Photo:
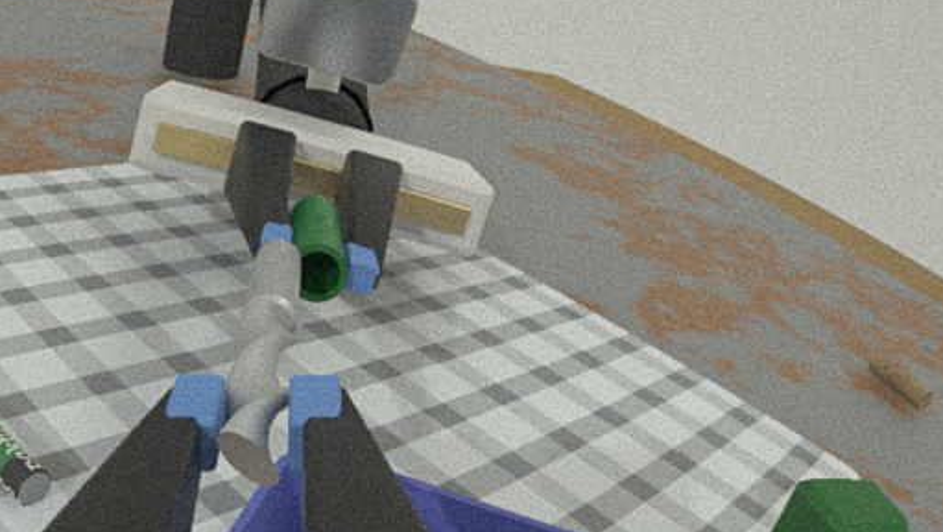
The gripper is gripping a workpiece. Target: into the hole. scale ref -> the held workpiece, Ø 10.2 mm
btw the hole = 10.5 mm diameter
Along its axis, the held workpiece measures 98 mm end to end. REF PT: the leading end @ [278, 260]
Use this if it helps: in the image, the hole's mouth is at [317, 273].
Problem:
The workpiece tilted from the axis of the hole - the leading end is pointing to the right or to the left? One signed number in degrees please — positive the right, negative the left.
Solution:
+1
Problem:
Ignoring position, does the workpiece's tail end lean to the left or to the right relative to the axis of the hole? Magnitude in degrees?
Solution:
left, 1°
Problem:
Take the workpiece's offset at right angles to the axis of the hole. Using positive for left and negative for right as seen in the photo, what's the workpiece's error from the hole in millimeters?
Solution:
+8.9 mm
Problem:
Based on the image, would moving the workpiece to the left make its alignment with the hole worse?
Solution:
Yes
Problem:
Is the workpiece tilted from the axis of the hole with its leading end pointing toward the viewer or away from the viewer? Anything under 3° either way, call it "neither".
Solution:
neither
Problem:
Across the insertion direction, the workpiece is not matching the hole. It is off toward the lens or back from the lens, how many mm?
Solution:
Toward the lens, 3.1 mm.
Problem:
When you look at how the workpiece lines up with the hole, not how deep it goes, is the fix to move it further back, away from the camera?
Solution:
Yes
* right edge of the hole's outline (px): [340, 274]
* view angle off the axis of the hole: 17°
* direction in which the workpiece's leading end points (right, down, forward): [-0.01, -0.35, 0.94]
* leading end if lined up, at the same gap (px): [317, 273]
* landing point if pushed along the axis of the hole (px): [278, 259]
